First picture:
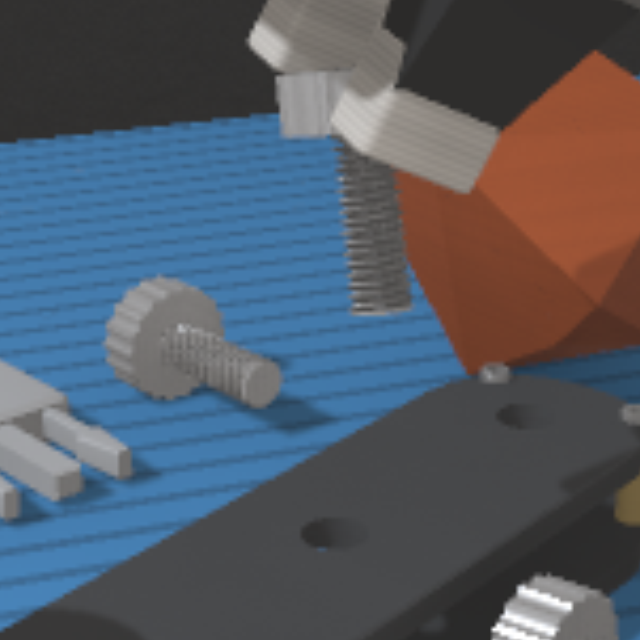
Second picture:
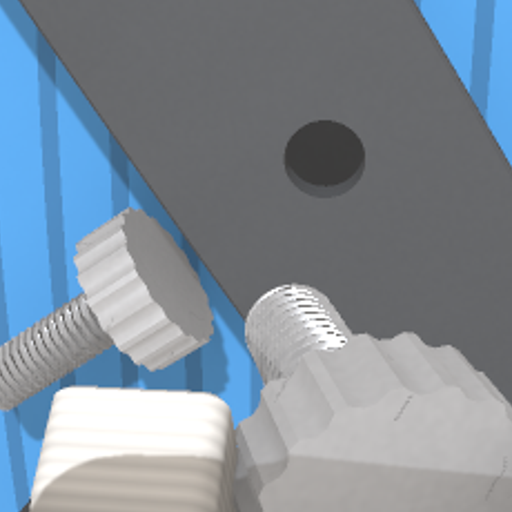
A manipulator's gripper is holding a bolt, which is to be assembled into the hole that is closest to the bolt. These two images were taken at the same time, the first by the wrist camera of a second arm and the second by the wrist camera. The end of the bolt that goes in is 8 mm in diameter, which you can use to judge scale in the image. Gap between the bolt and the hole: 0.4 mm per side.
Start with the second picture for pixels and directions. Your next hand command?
Tilt the bolt's back end 16° left, pivoting on its leading end. Shift the bolt 2.4 mm right and 5.5 mm to the near side. Then guide it straight in.

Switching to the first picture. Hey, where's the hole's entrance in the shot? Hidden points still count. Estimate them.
(335, 533)

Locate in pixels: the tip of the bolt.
(382, 311)

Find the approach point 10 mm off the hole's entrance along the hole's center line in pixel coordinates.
(334, 461)

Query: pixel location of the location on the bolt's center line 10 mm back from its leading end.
(373, 229)

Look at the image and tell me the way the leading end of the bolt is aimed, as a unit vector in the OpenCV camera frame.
[0.11, 0.99, 0.12]

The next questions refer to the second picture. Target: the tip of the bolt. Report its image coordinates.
(289, 326)

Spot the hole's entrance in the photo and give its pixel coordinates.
(324, 159)

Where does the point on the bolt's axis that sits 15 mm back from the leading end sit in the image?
(338, 412)

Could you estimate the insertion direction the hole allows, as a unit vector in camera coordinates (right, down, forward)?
[-0.03, -0.43, 0.90]

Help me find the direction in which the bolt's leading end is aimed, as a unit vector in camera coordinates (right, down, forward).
[-0.30, -0.41, 0.86]

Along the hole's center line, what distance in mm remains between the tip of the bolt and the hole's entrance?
30.3 mm

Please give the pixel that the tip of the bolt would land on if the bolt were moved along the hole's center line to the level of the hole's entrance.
(299, 206)

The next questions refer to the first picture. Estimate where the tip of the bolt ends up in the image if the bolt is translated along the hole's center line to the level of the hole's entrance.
(382, 535)
